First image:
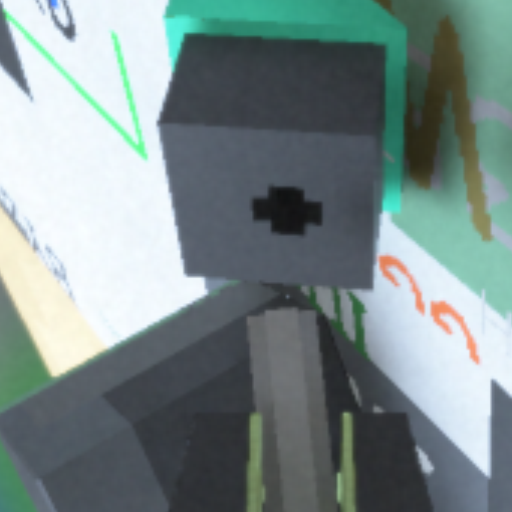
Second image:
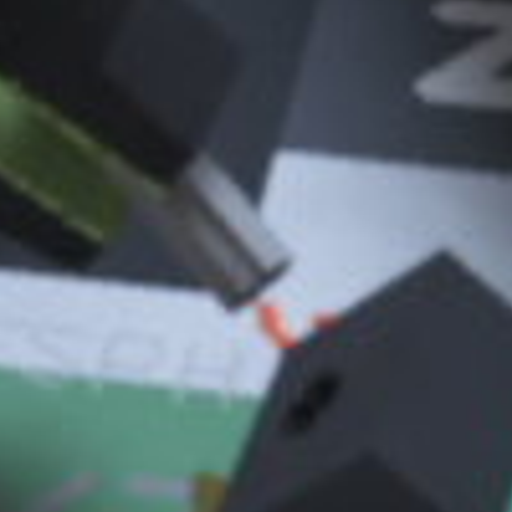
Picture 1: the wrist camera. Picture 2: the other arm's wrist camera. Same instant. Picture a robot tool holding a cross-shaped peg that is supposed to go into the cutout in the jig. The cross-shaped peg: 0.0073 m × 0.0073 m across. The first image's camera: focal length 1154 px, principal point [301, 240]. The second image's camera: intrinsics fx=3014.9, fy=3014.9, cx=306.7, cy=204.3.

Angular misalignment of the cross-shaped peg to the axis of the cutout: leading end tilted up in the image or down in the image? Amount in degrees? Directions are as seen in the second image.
9° down
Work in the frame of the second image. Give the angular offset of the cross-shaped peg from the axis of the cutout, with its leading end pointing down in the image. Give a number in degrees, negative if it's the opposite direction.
9
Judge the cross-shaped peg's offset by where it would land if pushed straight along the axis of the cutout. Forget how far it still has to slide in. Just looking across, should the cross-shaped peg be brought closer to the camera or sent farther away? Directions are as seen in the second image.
closer
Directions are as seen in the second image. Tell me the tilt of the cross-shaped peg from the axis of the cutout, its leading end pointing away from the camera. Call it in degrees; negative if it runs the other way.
-27
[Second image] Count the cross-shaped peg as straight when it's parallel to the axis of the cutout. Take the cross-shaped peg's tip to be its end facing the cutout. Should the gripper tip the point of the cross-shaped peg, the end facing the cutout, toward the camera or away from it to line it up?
Away from it
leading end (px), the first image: [281, 316]
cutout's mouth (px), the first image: [287, 211]
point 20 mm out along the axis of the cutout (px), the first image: [258, 363]
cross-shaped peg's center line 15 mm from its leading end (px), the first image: [295, 456]
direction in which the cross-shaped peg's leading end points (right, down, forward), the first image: [-0.10, -0.96, 0.27]
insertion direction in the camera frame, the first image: [0.13, -0.75, 0.65]
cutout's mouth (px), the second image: [309, 406]
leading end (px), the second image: [262, 286]
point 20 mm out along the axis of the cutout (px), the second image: [136, 261]
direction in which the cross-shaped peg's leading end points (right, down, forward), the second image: [0.65, 0.74, -0.17]
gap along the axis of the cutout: 8.4 mm
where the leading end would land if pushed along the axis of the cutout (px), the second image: [332, 345]
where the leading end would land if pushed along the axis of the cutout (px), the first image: [291, 257]
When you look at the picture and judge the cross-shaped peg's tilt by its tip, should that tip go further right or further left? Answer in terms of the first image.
The tip should go further right.
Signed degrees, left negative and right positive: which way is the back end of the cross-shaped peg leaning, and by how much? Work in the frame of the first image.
+16°
